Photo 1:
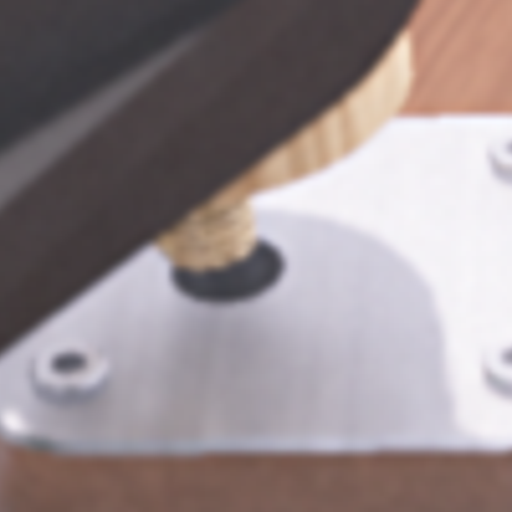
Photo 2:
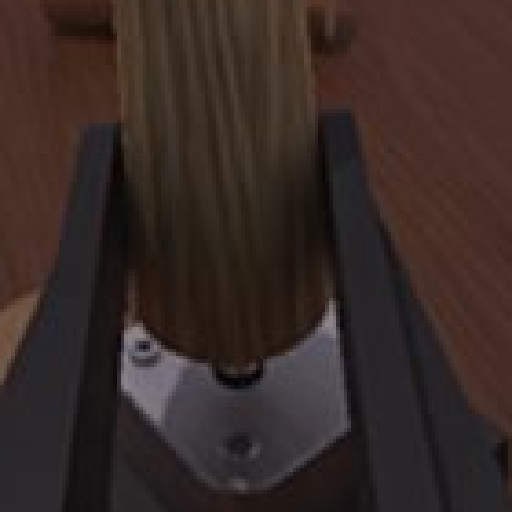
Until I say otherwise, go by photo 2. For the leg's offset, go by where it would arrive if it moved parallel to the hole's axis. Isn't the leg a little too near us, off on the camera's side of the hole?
Yes
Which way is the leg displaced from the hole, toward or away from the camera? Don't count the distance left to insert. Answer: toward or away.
toward
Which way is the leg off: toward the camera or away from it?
Toward the camera, 1.7 mm.
